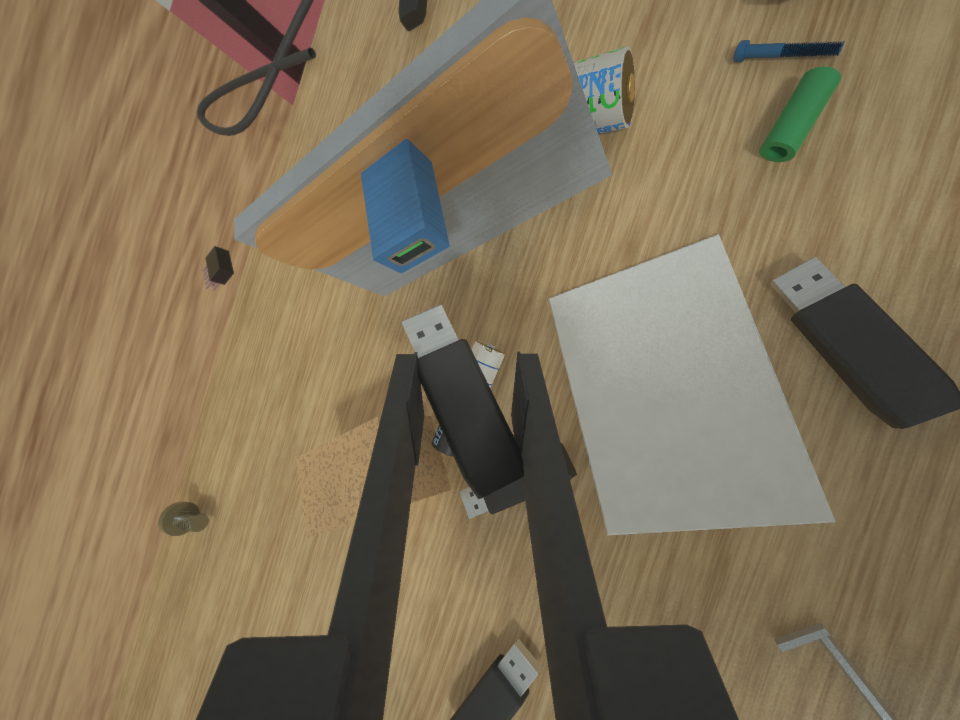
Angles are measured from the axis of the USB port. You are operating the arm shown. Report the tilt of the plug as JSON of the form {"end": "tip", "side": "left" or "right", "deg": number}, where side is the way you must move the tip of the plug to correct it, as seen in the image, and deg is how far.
{"end": "tip", "side": "right", "deg": 14}
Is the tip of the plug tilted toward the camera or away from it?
toward
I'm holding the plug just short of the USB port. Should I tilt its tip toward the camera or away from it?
Away from the camera.
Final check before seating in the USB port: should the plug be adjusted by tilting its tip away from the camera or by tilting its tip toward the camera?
It should be adjusted by tilting its tip 2° away from the camera.
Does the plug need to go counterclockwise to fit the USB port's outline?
Yes
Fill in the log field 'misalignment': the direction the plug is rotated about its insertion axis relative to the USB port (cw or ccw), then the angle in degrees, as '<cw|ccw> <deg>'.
cw 33
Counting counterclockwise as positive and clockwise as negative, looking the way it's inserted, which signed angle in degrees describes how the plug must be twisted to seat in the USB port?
33°
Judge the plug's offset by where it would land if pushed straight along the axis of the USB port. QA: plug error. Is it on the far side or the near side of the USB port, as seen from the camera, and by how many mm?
Near side, 3.6 mm
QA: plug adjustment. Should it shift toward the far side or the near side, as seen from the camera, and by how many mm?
Far side, 3.6 mm
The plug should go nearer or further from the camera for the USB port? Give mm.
Further, 3.6 mm.
